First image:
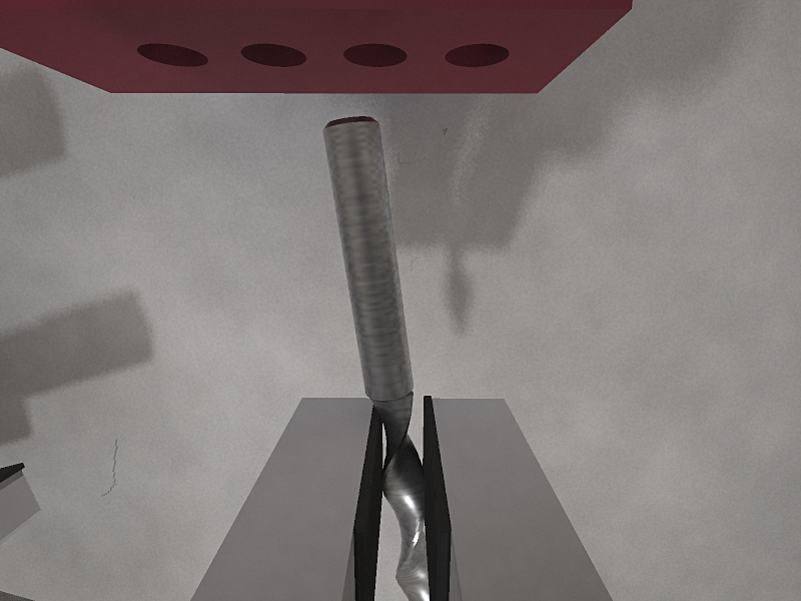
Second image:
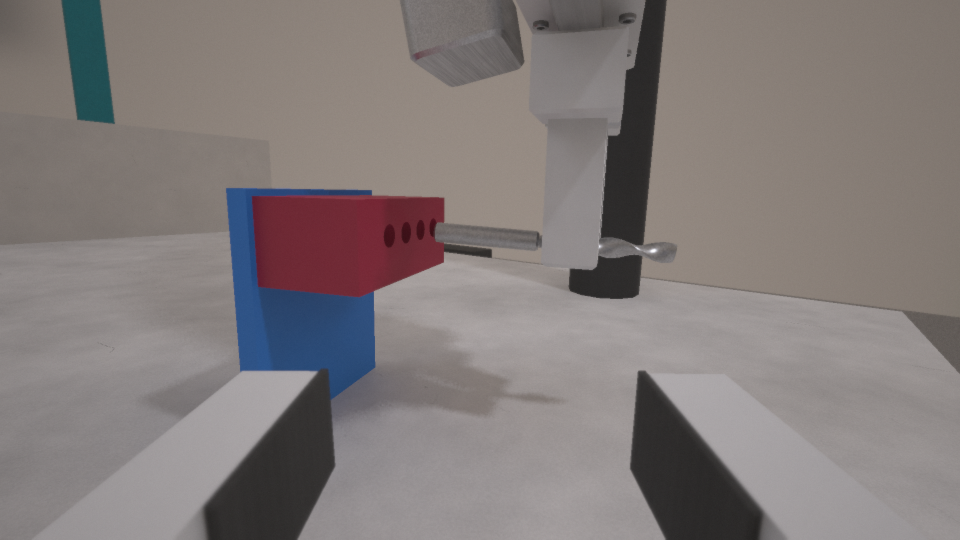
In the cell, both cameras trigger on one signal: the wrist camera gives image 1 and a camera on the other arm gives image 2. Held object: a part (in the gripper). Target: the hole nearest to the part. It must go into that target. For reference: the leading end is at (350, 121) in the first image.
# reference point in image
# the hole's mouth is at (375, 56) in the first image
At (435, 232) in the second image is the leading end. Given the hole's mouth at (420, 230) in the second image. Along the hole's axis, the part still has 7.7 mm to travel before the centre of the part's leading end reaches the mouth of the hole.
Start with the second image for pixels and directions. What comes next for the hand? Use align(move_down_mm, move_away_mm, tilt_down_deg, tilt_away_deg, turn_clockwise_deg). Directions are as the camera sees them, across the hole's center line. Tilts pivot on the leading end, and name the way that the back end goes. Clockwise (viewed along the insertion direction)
align(-0.5, 3.3, -2, -8, 0)
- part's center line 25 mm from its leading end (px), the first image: (377, 304)
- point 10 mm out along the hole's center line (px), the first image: (376, 139)
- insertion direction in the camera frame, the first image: [0.00, -0.98, -0.20]
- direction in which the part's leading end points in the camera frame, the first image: [-0.13, -0.96, -0.25]
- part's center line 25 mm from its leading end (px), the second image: (500, 237)
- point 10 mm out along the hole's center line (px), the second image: (444, 231)
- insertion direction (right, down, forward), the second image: [-0.96, -0.07, 0.28]
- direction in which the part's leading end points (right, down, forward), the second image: [-0.98, -0.10, 0.14]
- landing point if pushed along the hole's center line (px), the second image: (417, 231)
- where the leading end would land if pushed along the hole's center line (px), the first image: (349, 56)
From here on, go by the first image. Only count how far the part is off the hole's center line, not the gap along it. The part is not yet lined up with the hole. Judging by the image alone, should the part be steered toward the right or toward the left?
Toward the right
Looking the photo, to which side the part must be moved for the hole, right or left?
Right
